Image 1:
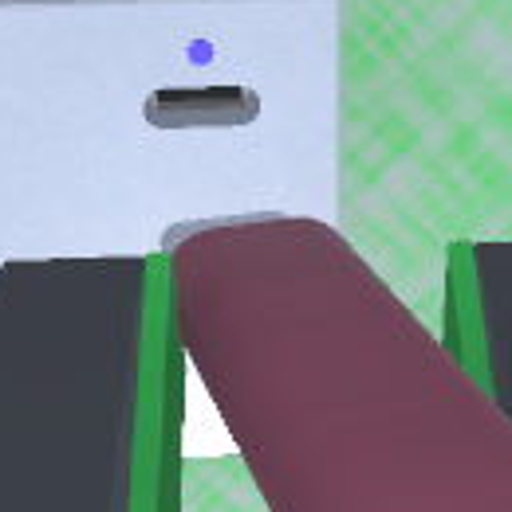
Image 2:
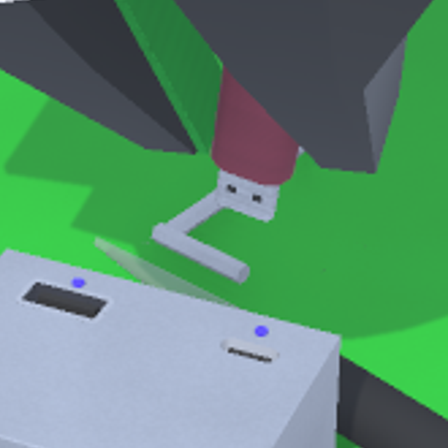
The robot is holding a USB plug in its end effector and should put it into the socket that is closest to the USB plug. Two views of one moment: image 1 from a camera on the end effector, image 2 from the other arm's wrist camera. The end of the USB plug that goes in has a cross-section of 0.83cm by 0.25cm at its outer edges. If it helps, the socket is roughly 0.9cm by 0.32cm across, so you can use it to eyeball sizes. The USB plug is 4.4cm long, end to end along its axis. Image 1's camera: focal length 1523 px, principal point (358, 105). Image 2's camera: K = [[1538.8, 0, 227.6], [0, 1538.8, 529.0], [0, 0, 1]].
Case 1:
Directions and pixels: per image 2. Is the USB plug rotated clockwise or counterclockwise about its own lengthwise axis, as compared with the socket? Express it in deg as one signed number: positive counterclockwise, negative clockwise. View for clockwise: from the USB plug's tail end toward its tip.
1

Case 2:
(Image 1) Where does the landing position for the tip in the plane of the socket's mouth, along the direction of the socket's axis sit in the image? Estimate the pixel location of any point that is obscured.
(201, 125)

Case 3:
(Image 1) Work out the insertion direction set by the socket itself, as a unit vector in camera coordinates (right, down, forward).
[-0.16, -0.25, 0.95]

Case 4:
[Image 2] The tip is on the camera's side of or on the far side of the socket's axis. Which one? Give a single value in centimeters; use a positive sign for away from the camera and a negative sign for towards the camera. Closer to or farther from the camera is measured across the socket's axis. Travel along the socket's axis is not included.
-0.1

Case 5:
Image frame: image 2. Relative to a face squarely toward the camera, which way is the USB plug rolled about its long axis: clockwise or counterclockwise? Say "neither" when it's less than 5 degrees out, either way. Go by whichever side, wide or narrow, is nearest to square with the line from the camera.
clockwise

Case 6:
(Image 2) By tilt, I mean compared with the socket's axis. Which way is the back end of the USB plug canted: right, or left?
It's canted right.

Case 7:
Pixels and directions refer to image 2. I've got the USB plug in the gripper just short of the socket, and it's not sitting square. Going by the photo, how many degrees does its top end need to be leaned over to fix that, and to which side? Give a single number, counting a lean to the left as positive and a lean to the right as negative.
8°

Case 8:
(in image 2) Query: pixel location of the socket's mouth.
(249, 350)

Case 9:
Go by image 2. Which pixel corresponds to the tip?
(244, 208)

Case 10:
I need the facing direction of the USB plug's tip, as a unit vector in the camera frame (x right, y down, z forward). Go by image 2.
[-0.13, 0.64, 0.76]

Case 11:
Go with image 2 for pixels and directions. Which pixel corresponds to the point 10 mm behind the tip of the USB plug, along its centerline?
(255, 146)

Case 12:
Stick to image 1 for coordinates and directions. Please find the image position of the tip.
(225, 233)

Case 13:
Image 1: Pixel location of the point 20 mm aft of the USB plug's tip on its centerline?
(319, 365)

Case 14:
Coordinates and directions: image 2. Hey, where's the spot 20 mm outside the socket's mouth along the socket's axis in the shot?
(249, 234)

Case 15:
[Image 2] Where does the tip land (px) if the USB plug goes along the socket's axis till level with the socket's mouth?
(245, 356)

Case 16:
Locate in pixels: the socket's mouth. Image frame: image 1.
(201, 107)

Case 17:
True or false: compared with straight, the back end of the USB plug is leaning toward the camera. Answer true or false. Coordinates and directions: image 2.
true

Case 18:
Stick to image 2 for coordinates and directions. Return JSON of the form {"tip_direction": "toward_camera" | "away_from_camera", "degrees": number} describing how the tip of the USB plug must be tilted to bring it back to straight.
{"tip_direction": "toward_camera", "degrees": 4}

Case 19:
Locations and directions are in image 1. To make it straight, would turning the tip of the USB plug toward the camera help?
No

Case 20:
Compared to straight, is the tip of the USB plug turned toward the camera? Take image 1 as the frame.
Yes
